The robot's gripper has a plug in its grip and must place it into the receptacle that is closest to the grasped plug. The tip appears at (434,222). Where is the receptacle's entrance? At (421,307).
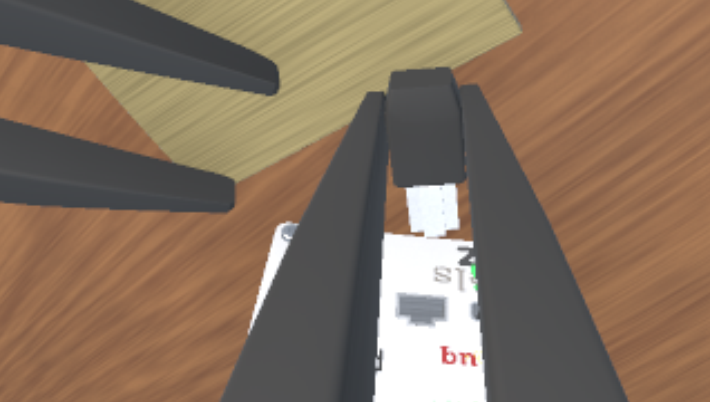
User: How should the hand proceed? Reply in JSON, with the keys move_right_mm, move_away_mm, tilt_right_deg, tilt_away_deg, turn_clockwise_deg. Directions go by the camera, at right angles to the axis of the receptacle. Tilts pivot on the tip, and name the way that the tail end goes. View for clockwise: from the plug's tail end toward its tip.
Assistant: {"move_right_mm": 0.3, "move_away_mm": 0.9, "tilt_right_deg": 12, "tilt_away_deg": -2, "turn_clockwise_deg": 1}
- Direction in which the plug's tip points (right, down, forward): [0.09, 0.88, 0.46]
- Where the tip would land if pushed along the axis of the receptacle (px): (420,309)
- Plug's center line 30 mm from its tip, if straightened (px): (451,122)
